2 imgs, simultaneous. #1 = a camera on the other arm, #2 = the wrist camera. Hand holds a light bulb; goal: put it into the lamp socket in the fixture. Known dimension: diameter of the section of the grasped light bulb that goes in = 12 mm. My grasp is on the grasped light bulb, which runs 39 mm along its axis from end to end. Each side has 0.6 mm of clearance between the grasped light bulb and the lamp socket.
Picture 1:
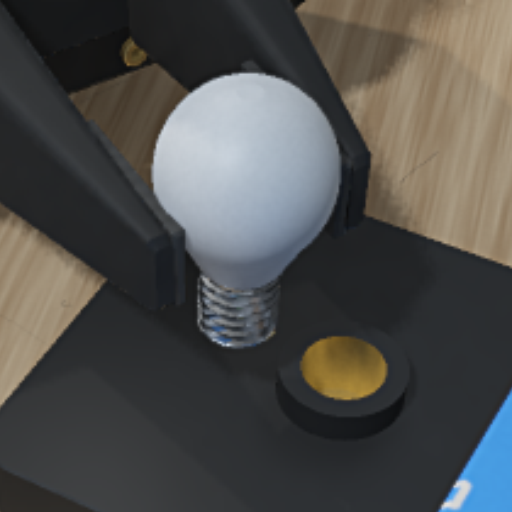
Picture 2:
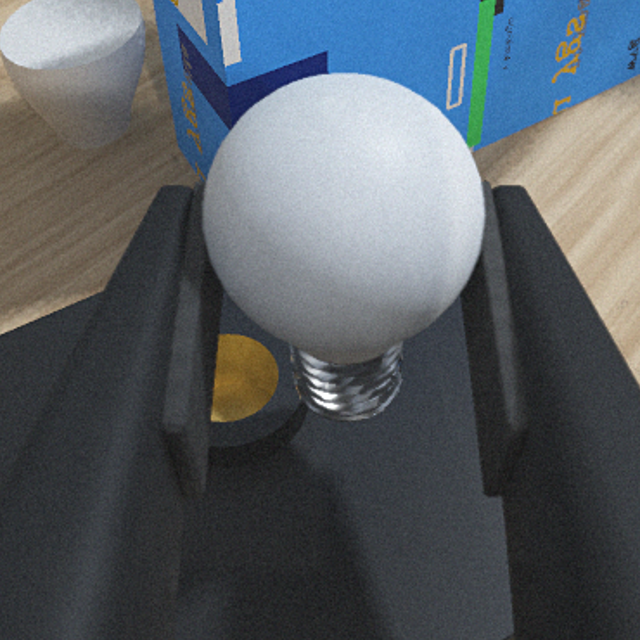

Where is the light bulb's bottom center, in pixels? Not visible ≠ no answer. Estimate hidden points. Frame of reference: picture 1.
[237, 321]
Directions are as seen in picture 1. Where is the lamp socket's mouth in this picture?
[343, 367]
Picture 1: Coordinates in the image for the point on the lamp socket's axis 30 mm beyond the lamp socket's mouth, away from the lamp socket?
[367, 213]
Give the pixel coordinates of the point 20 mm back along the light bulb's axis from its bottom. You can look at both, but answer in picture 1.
[243, 214]
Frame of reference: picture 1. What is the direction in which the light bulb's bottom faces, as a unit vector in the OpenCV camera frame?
[0.00, 0.56, 0.83]
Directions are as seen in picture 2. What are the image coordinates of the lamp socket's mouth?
[225, 376]
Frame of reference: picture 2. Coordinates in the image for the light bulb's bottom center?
[347, 378]
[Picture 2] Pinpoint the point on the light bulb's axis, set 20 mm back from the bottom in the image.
[344, 262]
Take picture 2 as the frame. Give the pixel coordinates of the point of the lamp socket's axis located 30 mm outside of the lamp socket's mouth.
[192, 213]
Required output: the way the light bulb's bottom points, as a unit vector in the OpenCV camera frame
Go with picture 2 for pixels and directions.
[0.03, 0.77, 0.64]
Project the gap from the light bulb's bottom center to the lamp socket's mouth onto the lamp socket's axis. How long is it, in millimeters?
10.8 mm
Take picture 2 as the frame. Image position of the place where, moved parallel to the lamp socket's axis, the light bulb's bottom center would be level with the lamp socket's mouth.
[348, 426]
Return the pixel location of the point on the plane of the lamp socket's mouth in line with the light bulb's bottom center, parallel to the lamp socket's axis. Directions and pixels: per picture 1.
[235, 372]
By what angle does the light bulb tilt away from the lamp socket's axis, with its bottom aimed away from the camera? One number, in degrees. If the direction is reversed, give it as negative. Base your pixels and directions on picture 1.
-0.1
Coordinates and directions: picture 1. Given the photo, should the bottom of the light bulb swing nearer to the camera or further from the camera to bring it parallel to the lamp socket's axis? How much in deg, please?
0.1° further
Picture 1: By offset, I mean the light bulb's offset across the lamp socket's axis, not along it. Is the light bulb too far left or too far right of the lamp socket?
left
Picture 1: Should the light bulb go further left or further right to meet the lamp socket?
right
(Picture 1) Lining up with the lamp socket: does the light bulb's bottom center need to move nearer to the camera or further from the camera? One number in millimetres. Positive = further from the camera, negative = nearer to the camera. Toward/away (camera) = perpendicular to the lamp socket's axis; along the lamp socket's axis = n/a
3.1
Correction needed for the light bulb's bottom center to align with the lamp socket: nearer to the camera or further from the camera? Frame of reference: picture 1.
further
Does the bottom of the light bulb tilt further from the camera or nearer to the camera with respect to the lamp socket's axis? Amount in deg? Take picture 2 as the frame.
0.0°
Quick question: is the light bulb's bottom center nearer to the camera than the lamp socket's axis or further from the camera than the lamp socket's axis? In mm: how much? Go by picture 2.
9.3 mm nearer
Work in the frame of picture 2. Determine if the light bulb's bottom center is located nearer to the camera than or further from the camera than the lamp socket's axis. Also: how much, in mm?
9.3 mm nearer
